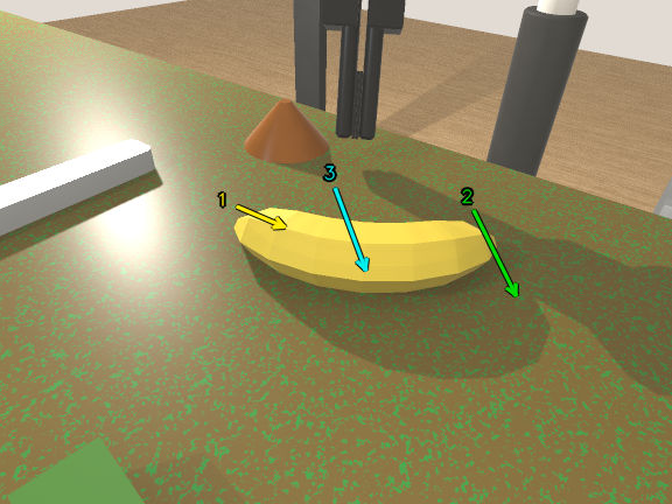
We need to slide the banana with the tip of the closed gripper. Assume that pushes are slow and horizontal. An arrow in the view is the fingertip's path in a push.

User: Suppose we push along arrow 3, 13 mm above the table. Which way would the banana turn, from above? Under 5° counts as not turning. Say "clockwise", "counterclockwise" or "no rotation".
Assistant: counterclockwise
